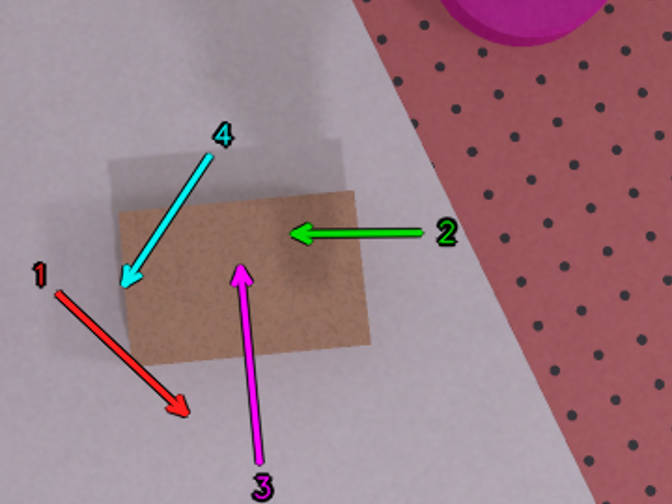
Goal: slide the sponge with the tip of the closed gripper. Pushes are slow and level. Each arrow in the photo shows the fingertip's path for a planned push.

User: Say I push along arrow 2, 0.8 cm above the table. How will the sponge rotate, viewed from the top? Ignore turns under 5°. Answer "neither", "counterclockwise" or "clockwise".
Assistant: counterclockwise
